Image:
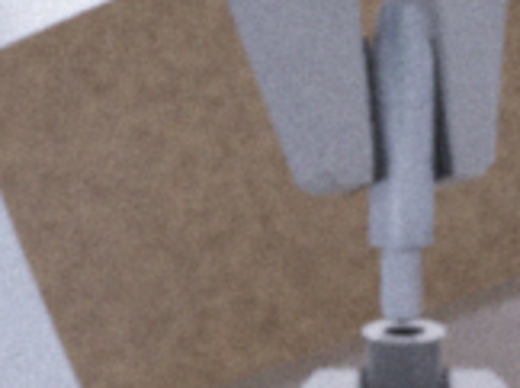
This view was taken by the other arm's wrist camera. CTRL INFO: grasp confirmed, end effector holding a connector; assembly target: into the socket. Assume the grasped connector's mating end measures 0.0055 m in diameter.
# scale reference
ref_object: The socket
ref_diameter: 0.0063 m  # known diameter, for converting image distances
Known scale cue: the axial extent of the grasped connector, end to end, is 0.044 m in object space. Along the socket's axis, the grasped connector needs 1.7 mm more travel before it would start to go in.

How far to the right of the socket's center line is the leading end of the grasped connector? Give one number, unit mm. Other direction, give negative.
-0.3
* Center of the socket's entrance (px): (404, 330)
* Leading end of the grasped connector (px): (402, 319)
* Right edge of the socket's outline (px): (426, 330)
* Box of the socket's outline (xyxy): [382, 325, 426, 336]
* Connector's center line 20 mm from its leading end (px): (401, 178)
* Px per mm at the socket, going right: 7.0
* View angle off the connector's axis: 76°
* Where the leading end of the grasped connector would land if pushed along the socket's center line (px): (402, 331)
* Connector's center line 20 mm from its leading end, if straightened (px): (401, 178)
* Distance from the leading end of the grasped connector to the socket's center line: 0.4 mm
